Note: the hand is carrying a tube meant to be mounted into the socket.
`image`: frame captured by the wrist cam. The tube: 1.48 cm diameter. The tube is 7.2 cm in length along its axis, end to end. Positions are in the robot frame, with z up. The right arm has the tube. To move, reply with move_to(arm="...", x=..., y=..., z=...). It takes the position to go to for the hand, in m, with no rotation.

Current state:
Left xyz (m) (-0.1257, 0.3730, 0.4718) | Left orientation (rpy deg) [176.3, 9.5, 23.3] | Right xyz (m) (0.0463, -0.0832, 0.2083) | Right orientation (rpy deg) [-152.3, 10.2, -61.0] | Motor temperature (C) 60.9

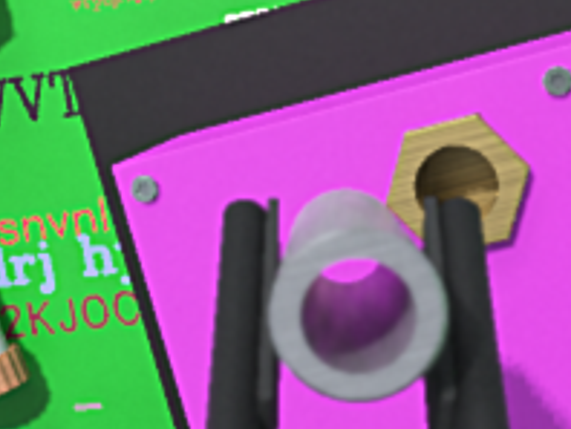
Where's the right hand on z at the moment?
0.2083 m

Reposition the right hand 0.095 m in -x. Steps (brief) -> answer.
Now at (0.0463, -0.0832, 0.2083)
Move by (-0.0950, 0.0000, 0.0000)
x: 0.0463 - 0.0950 = -0.0487
y: -0.0832 + 0.0000 = -0.0832
z: 0.2083 + 0.0000 = 0.2083
So: move_to(arm="right", x=-0.0487, y=-0.0832, z=0.2083)

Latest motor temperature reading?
60.9 C
